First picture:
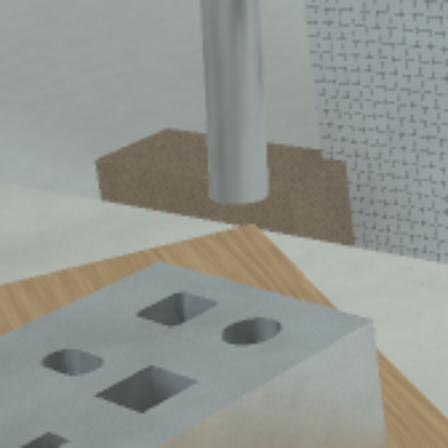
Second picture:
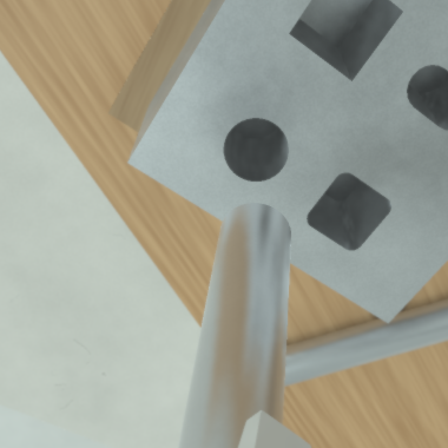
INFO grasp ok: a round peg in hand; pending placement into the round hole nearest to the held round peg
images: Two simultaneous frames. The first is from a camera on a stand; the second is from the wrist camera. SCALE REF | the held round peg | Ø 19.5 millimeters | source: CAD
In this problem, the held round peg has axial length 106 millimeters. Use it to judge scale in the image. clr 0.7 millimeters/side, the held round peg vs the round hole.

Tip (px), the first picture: [239, 195]
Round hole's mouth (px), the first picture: [251, 331]
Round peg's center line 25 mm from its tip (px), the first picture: [235, 123]
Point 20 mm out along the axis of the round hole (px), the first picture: [243, 277]
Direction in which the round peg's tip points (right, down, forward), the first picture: [0.01, 0.98, 0.20]
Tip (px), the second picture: [255, 235]
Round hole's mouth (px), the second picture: [256, 150]
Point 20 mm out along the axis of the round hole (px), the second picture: [256, 174]
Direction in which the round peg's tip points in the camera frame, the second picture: [0.05, -0.64, 0.76]
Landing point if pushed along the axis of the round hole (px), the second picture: [254, 170]
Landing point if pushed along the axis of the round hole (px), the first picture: [256, 322]
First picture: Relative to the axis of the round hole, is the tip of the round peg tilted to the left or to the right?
Left
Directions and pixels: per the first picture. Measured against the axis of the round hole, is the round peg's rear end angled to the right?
Yes
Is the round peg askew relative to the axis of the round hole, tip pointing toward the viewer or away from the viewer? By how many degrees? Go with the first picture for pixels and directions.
3 degrees toward
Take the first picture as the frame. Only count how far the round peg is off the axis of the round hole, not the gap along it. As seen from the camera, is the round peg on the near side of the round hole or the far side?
far
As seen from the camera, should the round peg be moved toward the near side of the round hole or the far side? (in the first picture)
near
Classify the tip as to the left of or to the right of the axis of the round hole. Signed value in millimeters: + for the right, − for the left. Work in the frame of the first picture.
2.1
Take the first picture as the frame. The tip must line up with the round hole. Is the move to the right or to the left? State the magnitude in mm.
2.1 mm left
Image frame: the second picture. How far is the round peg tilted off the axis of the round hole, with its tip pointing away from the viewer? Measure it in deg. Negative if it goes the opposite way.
-4
